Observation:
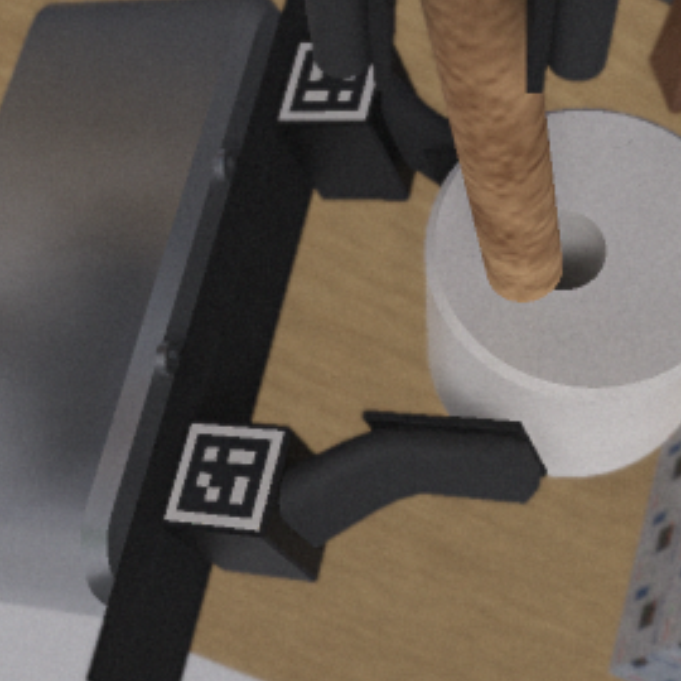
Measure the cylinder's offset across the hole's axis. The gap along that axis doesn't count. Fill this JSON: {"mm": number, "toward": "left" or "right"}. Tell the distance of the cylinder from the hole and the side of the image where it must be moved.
{"mm": 4.3, "toward": "right"}

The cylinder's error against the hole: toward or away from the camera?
Toward

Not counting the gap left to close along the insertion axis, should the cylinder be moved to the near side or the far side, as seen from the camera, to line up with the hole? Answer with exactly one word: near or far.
far

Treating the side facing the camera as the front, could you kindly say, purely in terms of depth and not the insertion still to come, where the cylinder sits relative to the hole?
In front of it

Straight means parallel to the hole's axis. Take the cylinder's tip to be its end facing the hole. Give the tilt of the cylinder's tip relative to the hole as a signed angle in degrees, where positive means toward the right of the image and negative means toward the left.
+8°

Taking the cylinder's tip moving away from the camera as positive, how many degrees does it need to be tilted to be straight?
-2°
